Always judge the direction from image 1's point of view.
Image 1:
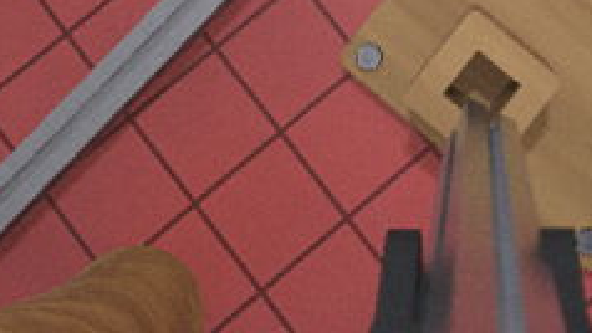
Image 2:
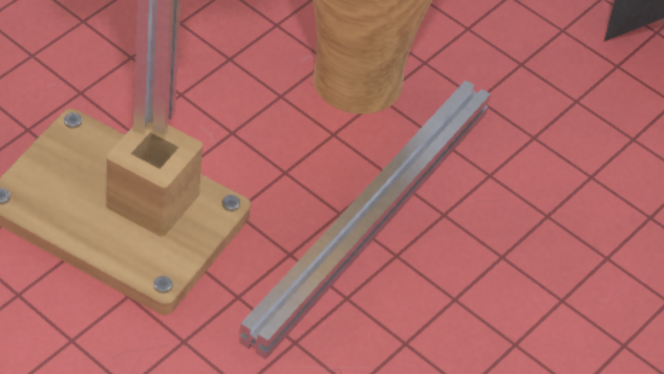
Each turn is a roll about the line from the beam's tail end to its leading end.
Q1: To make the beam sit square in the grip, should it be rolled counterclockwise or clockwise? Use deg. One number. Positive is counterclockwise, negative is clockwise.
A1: 26
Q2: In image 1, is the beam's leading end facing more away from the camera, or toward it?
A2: Away
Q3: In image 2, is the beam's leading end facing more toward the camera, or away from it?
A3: Away
